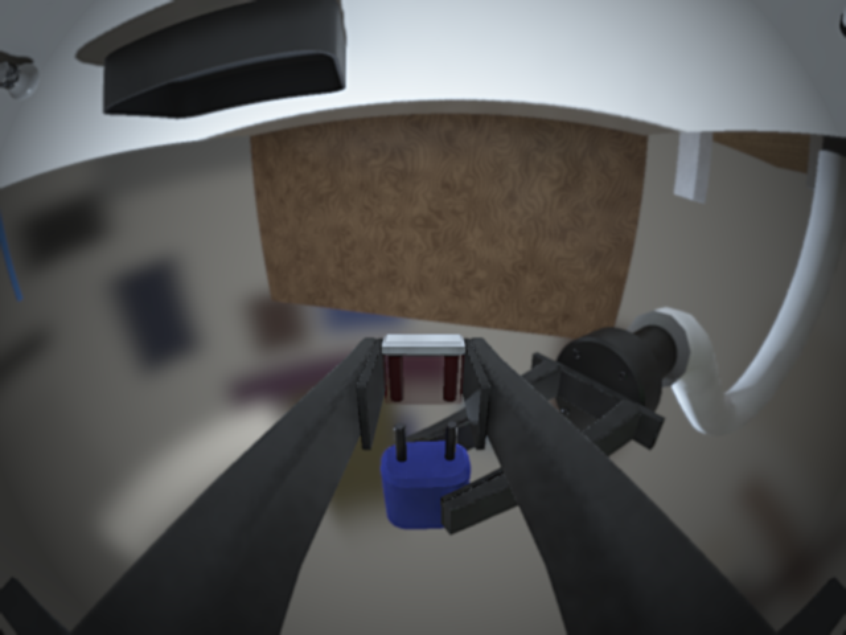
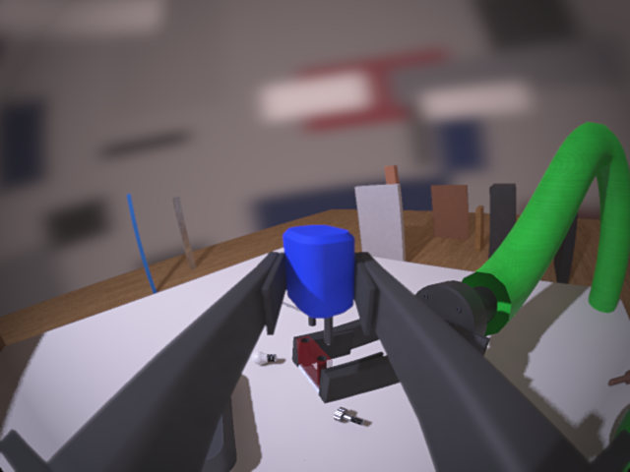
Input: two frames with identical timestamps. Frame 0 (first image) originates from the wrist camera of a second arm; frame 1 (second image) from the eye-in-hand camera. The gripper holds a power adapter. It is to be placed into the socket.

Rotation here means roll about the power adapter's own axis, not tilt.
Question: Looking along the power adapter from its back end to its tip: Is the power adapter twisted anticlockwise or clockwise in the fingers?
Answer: Anticlockwise
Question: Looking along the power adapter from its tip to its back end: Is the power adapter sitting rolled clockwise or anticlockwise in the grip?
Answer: Clockwise
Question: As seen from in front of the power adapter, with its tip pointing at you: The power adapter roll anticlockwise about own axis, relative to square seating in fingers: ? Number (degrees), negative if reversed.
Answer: -26
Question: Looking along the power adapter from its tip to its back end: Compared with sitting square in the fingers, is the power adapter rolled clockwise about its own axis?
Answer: Yes
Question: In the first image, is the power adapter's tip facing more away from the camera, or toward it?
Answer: Toward
